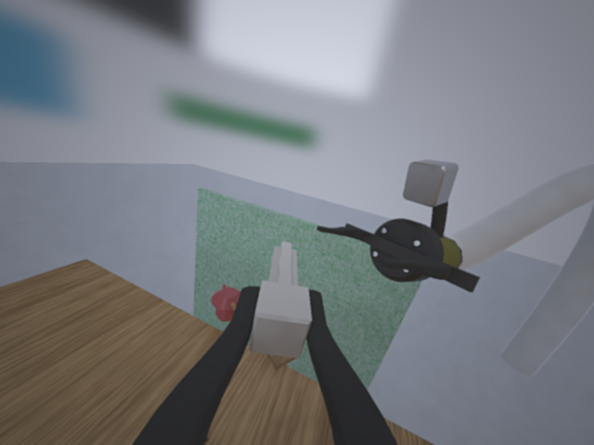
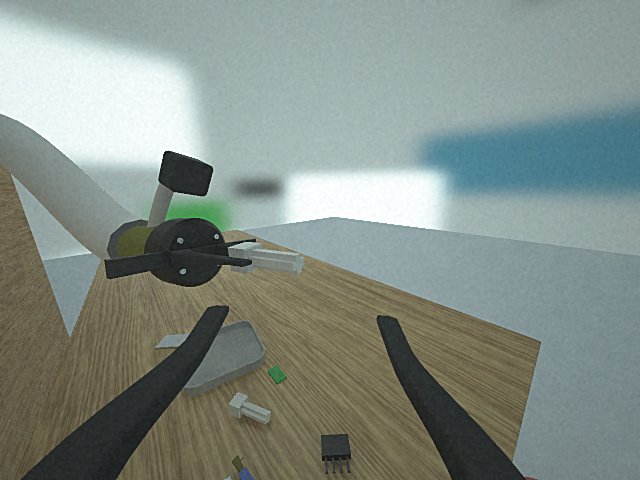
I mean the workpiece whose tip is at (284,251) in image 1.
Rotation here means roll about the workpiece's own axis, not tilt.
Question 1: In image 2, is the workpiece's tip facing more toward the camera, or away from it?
Toward
